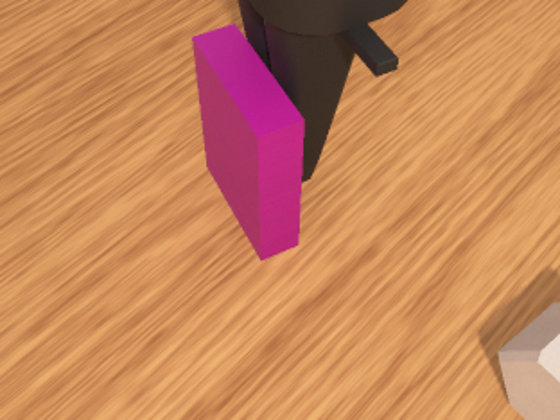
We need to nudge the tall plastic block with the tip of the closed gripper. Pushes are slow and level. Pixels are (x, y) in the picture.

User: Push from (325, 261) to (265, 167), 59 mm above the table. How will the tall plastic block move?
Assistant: It slides along with almost no turn.
